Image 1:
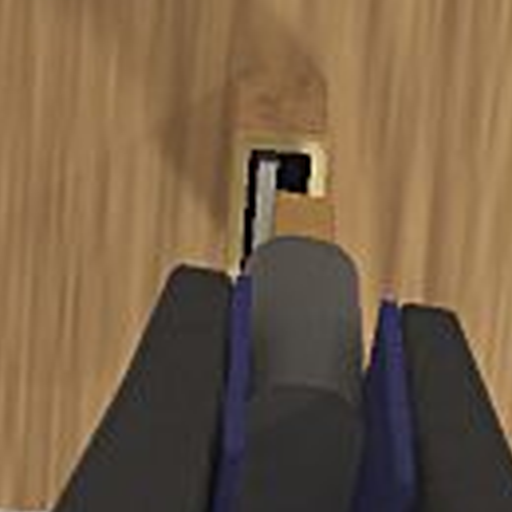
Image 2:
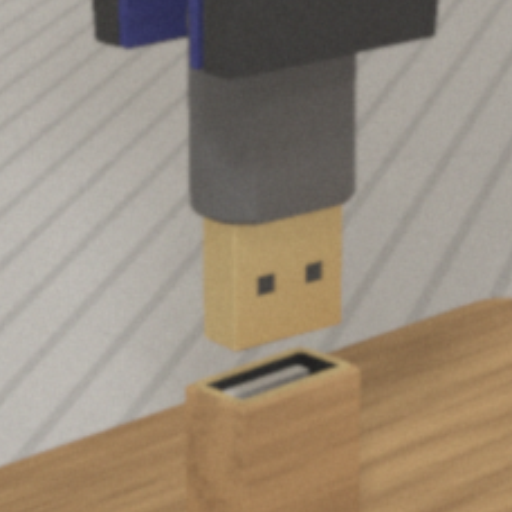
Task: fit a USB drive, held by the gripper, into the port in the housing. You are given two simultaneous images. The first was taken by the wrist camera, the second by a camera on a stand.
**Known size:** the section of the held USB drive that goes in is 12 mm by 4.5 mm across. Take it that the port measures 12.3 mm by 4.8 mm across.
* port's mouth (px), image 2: (272,375)
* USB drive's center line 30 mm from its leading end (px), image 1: (289,445)

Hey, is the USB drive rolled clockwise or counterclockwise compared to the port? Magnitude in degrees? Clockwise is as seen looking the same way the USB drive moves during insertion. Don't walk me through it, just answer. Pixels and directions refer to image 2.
clockwise, 6°

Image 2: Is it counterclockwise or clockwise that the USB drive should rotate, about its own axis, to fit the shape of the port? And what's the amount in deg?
counterclockwise, 6°
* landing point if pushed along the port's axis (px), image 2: (273,383)
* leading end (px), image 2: (272,331)
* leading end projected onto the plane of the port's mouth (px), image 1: (291,243)
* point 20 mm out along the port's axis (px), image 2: (271,165)

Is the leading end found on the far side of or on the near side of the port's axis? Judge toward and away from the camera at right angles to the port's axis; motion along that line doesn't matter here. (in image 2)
near side

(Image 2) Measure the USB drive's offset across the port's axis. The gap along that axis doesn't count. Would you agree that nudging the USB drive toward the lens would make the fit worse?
Yes
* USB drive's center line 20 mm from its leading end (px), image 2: (272,116)
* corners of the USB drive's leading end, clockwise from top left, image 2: (202,338), (308,310), (343,324), (235,353)
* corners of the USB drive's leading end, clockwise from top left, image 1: (275,188), (334,198), (305,344), (247,335)
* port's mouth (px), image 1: (274,225)
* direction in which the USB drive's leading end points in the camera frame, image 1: [0.01, -0.26, 0.97]
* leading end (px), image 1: (290,267)
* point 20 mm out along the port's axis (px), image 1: (272,329)

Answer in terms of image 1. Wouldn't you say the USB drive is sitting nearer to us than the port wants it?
No
